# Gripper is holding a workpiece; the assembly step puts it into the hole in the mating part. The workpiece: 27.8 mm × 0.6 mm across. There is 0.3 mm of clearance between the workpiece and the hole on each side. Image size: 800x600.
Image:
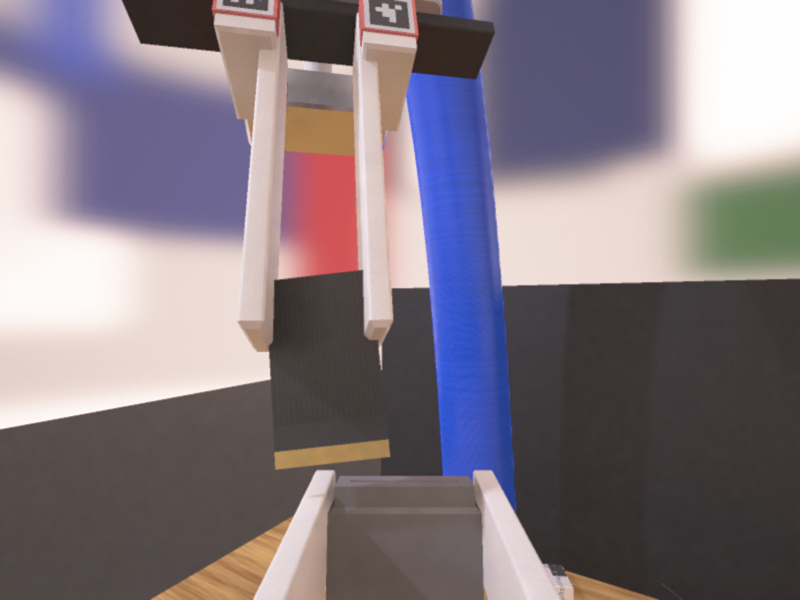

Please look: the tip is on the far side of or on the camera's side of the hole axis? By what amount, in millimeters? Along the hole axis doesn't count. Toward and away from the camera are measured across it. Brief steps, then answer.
Tip at (332, 462), hole at (404, 481)
Gap along the axis ≈ 8.1 mm
Pushed straight in, it lands at (332, 498)
Its miss has a component of 15.4 px towards the camera
Scale that way ≈ 1.32 px/mm
Offset = 15.4 / 1.32 = 11.7 mm
Final answer: camera's side, 11.7 mm

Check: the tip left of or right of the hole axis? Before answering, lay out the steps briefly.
Tip at (332, 462), hole at (404, 481)
Gap along the axis ≈ 8.1 mm
Pushed straight in, it lands at (332, 498)
Its miss has a component of 71.8 px left
Scale that way ≈ 3.93 px/mm
Offset = 71.8 / 3.93 = 18.3 mm
Final answer: left

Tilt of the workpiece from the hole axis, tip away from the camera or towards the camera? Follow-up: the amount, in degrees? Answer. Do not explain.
towards, 3 degrees

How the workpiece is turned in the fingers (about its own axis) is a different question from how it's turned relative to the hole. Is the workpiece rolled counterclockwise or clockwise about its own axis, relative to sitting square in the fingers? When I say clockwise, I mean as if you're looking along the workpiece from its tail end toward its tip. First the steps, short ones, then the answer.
Across its tip, its midline runs from (278, 469) to (387, 456)
Square in the fingers, that would run from (275, 471) to (386, 454)
So it's rolled about 12° clockwise
Final answer: clockwise

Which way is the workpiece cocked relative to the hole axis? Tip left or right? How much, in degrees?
right, 6 degrees

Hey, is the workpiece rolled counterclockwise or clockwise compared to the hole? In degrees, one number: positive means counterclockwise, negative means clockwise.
-1
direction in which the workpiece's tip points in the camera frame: [0.11, 0.98, -0.17]
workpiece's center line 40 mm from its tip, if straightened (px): (336, 298)
